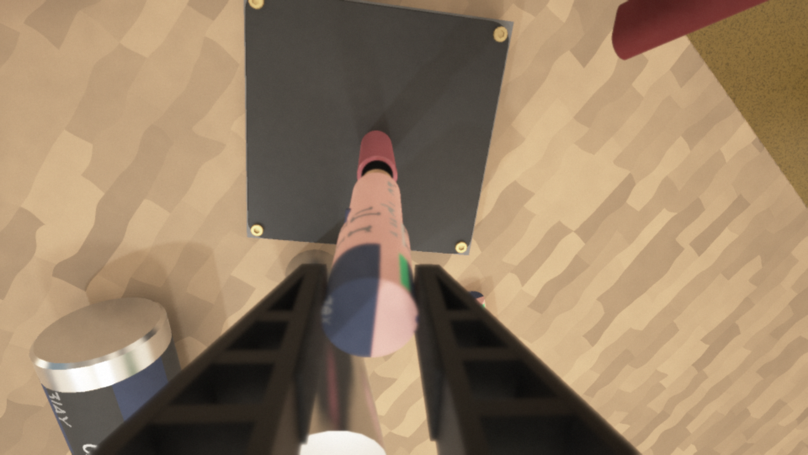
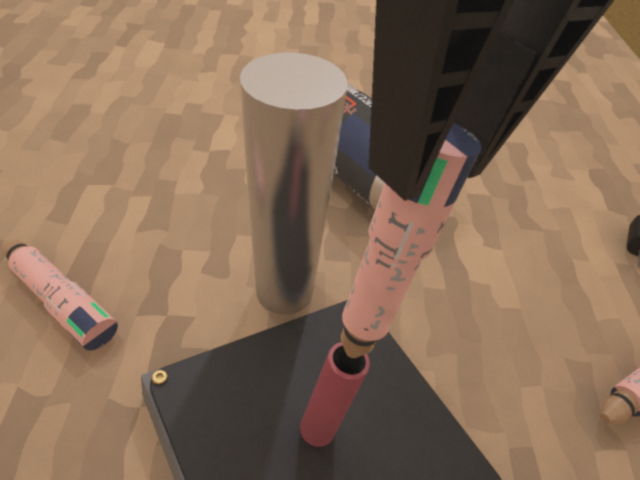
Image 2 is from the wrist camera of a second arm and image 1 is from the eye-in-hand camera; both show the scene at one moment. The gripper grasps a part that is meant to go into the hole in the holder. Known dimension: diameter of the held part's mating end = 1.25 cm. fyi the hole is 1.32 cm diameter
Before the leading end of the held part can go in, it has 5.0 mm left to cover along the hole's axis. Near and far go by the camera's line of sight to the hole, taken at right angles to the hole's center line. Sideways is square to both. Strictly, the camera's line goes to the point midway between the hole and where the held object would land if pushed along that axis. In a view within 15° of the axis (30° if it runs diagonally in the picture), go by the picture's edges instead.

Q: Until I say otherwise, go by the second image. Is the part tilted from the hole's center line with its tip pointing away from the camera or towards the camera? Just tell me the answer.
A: towards
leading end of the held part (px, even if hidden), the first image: [377, 179]
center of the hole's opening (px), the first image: [377, 175]
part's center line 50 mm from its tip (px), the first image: [374, 232]
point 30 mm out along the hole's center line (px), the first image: [378, 199]
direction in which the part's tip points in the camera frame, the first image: [-0.04, -0.41, 0.91]
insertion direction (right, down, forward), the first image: [-0.06, -0.38, 0.92]
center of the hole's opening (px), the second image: [349, 359]
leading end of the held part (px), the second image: [352, 351]
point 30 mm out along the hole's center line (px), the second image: [371, 311]
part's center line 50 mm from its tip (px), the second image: [393, 255]
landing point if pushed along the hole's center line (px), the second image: [349, 359]
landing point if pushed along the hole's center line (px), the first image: [377, 176]
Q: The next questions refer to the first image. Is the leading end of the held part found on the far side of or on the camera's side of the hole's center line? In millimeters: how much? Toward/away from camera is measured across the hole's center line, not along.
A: 0.0 mm
